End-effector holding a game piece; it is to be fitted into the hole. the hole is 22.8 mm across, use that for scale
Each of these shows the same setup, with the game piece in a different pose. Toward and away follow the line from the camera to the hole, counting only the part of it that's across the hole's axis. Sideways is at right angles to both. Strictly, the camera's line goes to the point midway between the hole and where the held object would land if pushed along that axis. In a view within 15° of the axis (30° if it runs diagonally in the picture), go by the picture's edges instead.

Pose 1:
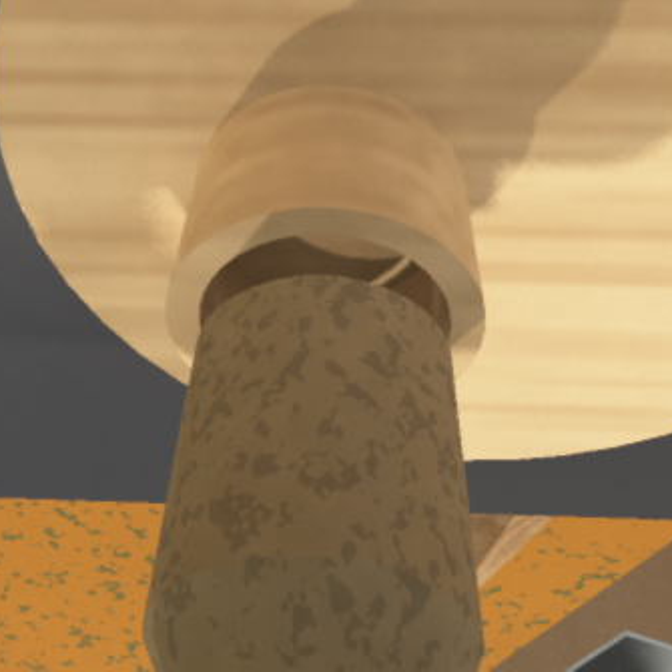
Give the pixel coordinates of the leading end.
(323, 359)

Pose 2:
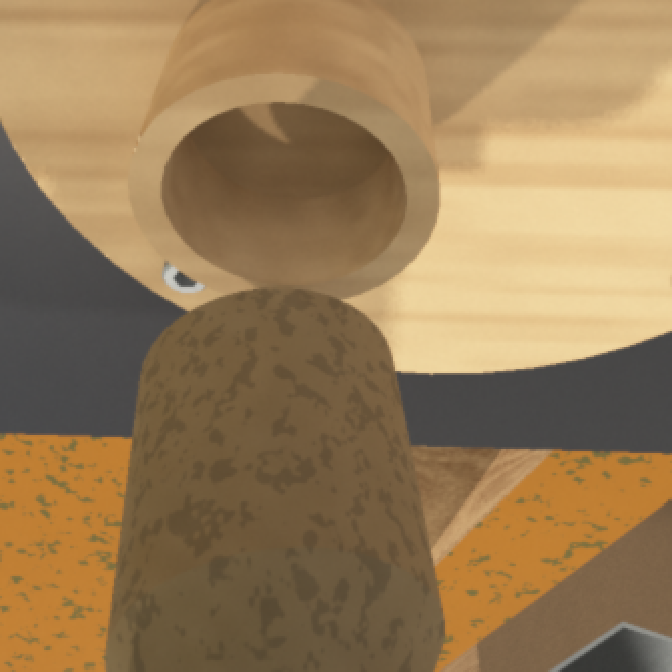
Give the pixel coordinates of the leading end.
(268, 377)

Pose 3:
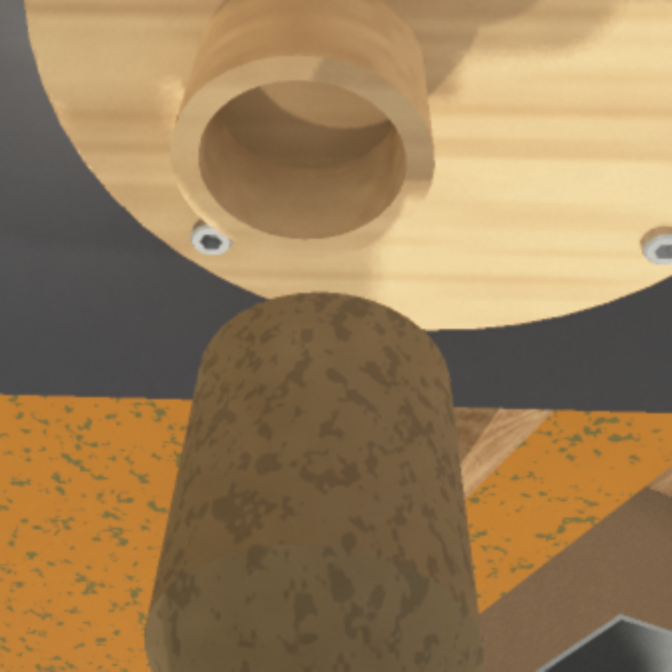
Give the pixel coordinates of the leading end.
(323, 383)

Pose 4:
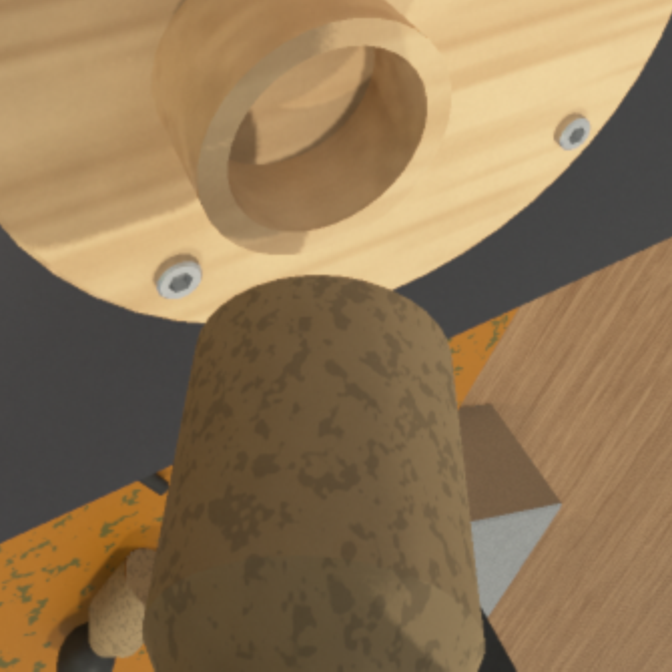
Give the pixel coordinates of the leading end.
(323, 359)

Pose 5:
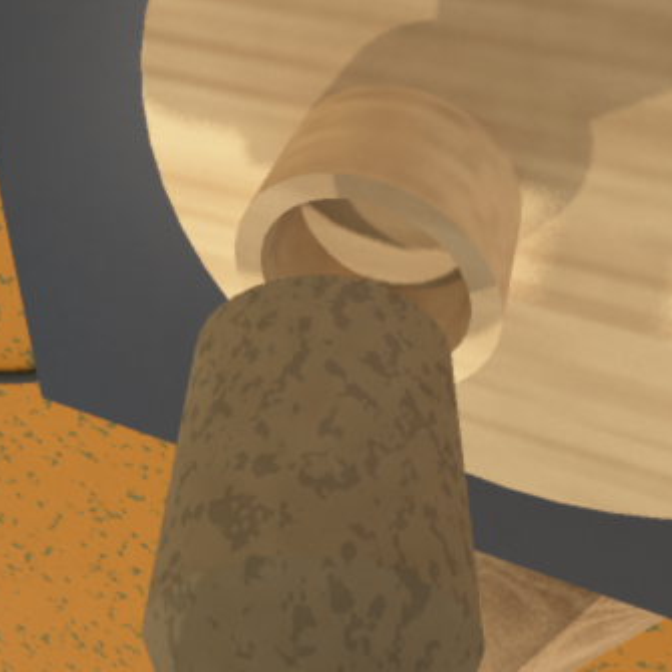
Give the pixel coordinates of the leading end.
(323, 359)

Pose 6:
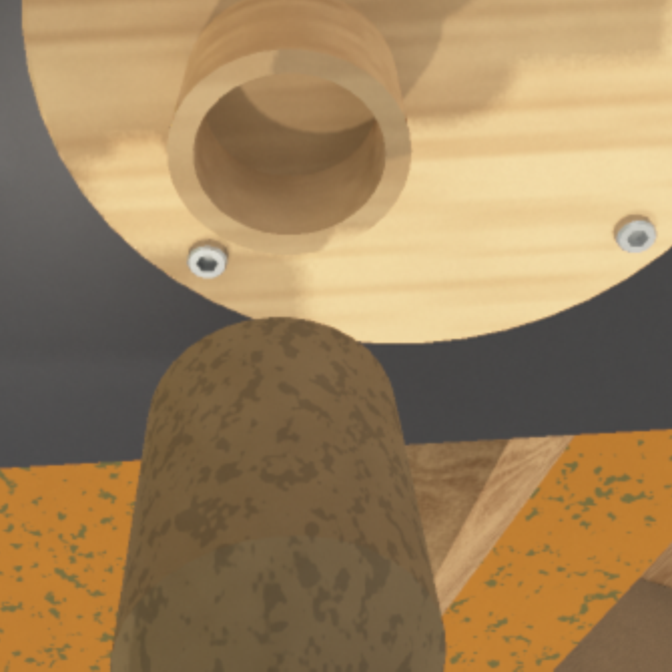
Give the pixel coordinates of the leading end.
(273, 418)

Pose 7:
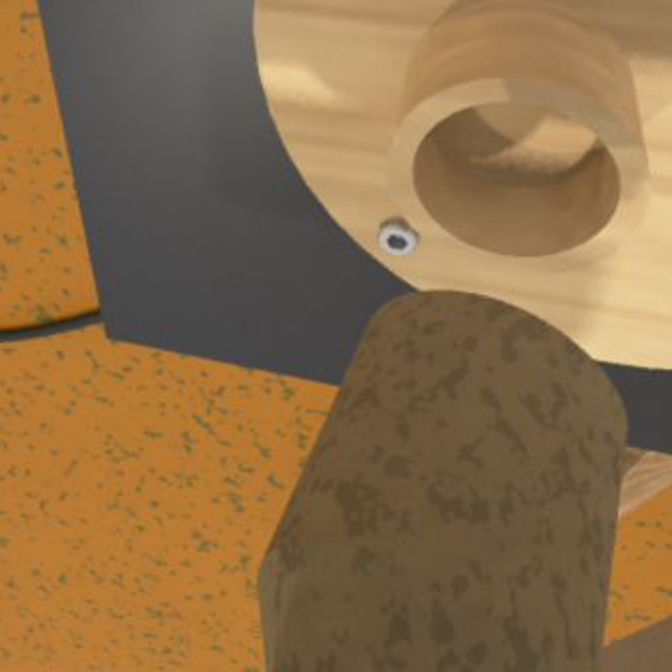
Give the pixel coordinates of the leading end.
(488, 385)

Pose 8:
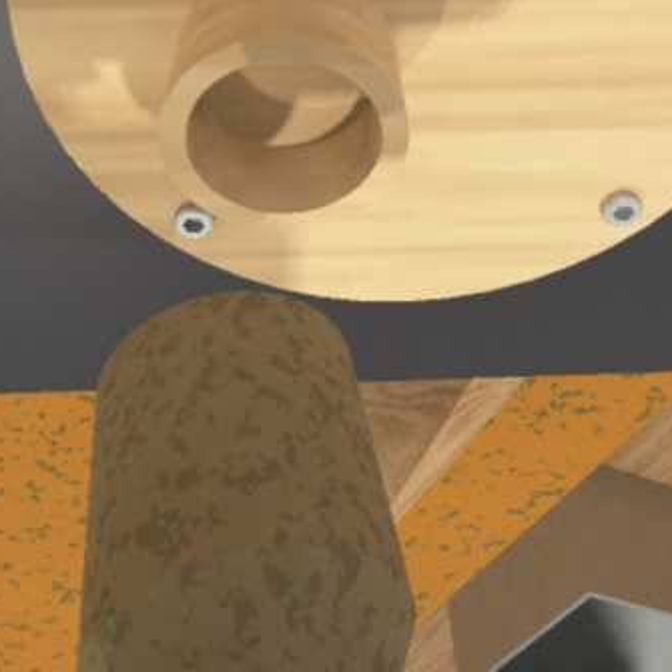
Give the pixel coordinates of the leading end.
(226, 383)
